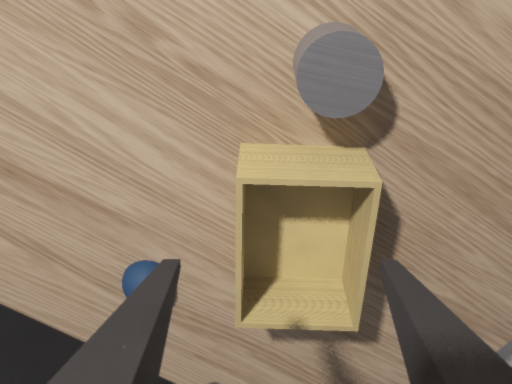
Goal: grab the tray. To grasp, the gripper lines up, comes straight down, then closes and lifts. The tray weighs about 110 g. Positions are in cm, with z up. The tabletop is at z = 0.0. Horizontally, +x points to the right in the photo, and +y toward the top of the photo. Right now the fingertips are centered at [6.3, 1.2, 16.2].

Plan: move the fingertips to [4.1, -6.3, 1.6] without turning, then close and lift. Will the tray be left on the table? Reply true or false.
false
